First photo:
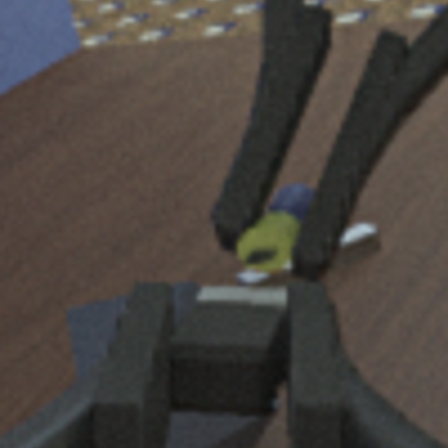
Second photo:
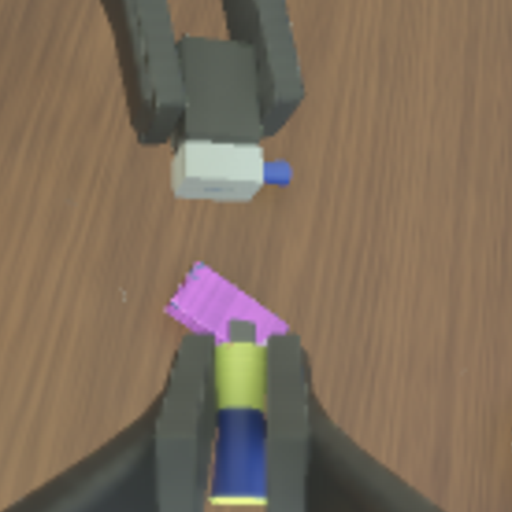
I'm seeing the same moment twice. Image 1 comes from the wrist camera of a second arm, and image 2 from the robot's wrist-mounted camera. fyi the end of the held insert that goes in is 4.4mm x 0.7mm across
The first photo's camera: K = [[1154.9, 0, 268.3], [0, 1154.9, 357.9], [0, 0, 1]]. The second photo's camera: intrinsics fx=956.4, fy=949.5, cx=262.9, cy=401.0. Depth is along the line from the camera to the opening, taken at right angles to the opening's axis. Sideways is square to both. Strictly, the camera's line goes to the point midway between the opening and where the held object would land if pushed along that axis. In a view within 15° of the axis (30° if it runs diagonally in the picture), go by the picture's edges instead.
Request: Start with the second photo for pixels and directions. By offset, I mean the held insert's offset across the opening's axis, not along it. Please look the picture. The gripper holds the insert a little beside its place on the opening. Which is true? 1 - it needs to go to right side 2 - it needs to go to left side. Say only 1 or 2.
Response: 2
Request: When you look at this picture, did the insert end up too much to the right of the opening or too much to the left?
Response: right
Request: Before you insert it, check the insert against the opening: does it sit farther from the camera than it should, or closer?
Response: Closer
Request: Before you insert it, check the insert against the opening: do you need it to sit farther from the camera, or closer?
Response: Farther
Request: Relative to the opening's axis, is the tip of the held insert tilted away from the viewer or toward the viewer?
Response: away
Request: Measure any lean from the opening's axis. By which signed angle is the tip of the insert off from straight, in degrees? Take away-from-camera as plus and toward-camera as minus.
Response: +6°
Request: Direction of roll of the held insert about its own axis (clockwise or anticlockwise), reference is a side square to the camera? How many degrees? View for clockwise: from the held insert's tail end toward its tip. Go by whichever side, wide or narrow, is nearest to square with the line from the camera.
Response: Hard to tell from this view: somewhere between 51° clockwise and 8° anticlockwise. I'd look again from closer, or from another side.
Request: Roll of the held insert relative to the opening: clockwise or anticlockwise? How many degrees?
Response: Unclear from this view: probably between 26° clockwise and 8° anticlockwise. A closer look or another angle would help.
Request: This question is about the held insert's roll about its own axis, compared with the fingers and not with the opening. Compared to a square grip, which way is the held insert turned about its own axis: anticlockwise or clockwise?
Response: clockwise
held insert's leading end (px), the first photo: (257, 261)
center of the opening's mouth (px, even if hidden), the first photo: (249, 319)
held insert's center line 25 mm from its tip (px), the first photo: (293, 210)
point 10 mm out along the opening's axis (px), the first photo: (260, 297)
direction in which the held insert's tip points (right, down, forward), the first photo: [-0.24, 0.42, -0.87]
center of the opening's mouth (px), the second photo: (218, 189)
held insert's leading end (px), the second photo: (242, 320)
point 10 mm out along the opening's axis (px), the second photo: (221, 250)
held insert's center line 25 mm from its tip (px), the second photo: (240, 481)
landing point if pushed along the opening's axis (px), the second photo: (235, 186)
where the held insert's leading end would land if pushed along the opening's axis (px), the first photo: (232, 304)
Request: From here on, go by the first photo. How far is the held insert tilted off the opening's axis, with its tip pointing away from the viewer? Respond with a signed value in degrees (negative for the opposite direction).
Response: +7
